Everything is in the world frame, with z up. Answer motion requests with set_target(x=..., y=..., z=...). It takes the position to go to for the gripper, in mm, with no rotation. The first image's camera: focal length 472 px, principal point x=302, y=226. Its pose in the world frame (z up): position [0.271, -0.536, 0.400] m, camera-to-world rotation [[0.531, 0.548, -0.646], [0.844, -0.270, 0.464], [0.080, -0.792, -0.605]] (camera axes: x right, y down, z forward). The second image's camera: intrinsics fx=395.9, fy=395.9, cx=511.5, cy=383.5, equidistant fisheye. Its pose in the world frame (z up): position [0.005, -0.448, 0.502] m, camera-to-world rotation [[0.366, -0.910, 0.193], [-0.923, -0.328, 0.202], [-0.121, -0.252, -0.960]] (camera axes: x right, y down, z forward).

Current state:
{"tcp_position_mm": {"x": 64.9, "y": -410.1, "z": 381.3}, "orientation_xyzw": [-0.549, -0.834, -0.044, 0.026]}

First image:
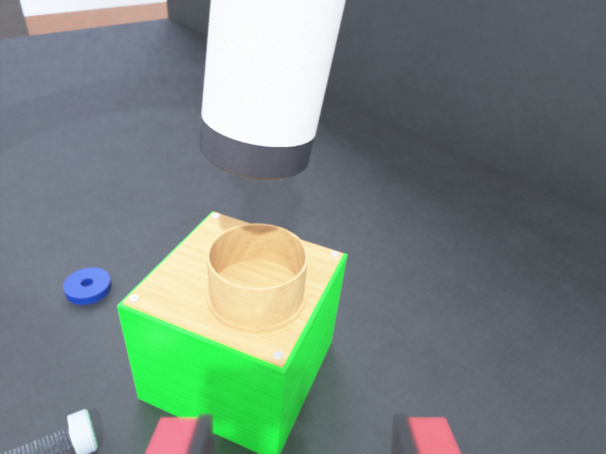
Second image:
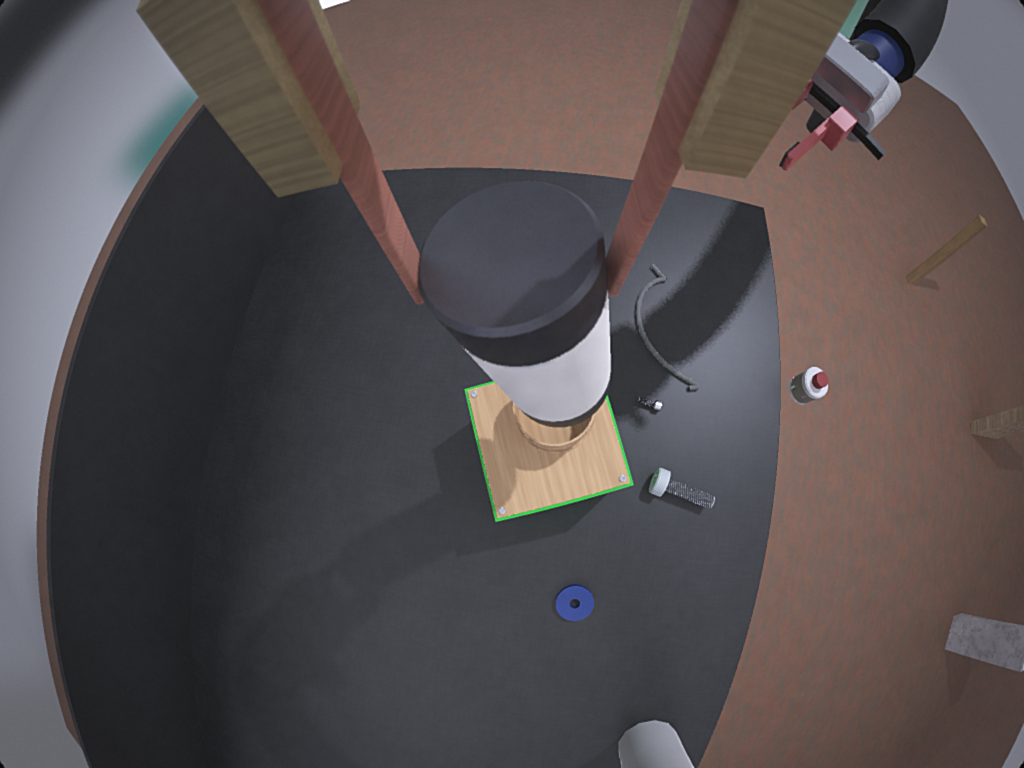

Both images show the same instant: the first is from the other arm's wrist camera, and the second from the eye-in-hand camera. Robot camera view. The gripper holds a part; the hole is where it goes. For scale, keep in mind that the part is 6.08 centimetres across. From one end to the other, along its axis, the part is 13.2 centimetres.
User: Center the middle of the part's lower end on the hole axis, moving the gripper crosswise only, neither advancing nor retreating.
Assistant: set_target(x=63.4, y=-405.4, z=381.3)

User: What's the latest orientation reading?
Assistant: [-0.549, -0.834, -0.044, 0.026]
